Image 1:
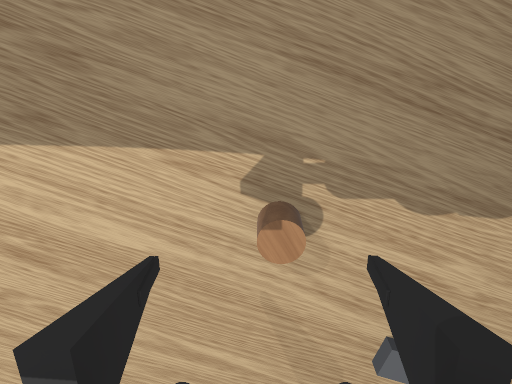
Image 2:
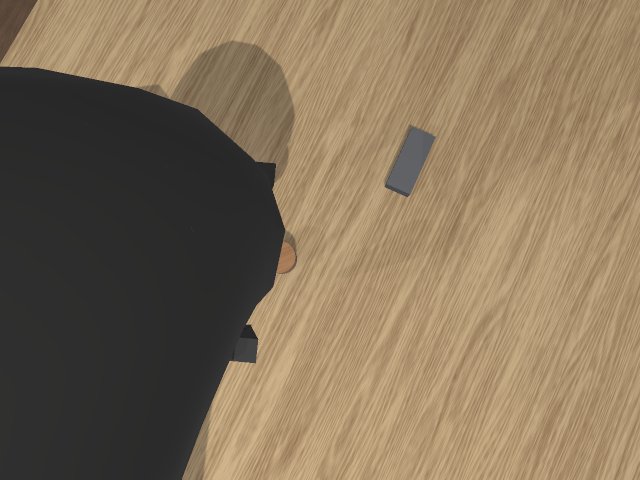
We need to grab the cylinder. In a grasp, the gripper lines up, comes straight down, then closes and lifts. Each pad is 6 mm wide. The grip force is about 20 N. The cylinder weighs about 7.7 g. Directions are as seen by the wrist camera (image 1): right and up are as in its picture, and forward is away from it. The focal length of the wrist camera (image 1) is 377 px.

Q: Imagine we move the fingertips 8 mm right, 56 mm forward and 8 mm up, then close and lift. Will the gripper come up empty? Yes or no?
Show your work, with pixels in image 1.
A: Open fingertips: (200, 229) and (351, 228)
Their height above the table: 13 mm
Way in: clear.
The fingers overlap it by 13 mm from their tips.
Width at the pads: 24 mm
Once gripped, the pads press on it head-on.
Weight: about 7.7 g
Center of mass: (280, 231), 1 mm horizontally from the middle of where it's gripped
The pads can hold that.
Answer: No
